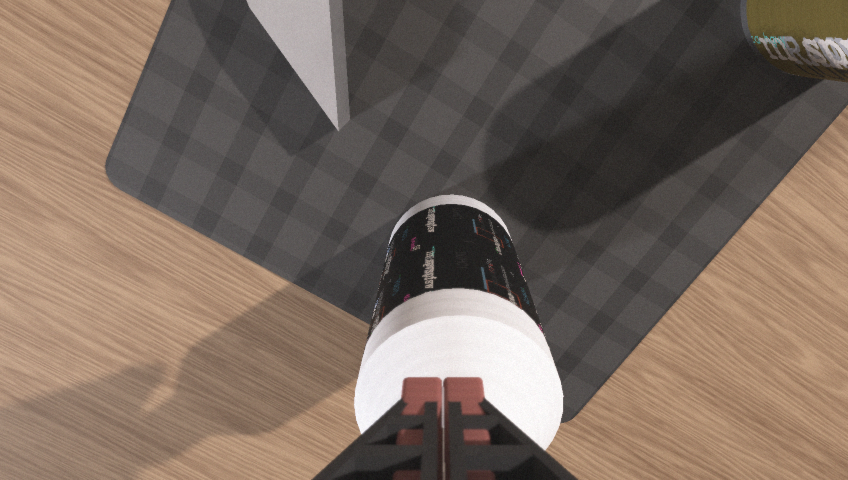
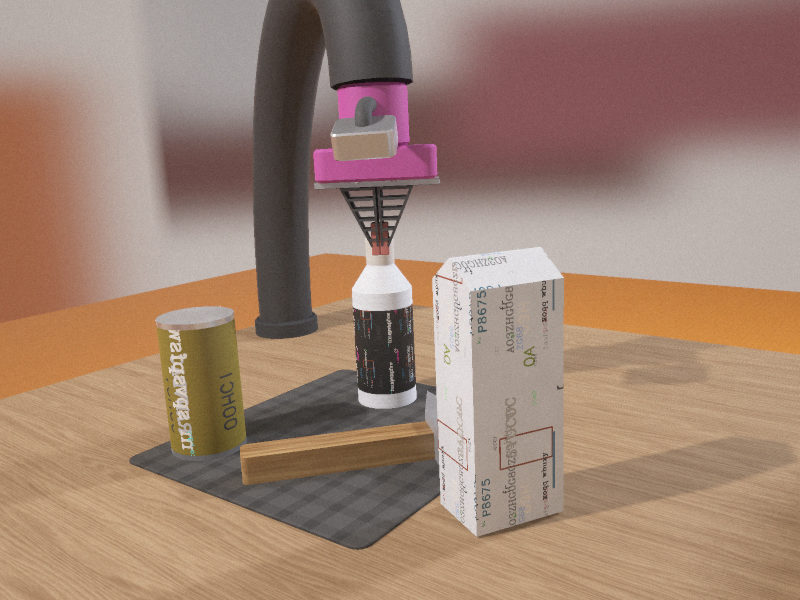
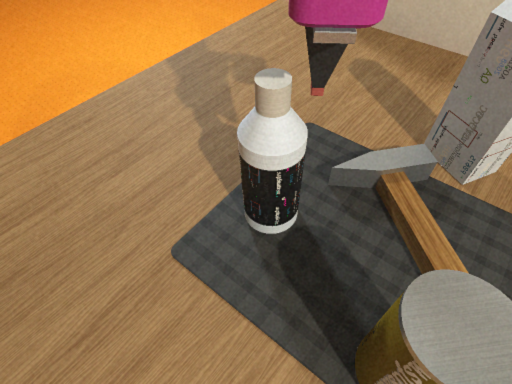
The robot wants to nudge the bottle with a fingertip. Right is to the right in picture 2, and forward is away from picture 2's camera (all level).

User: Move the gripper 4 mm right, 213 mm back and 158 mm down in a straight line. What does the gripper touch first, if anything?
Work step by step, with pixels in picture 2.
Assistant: Path of the gripper's tip: [381, 254] to [390, 519]
Height above the table: 157 mm to -1 mm
After 207 mm, the body of the gripper hits the carton at [451, 362].
Answer: The carton
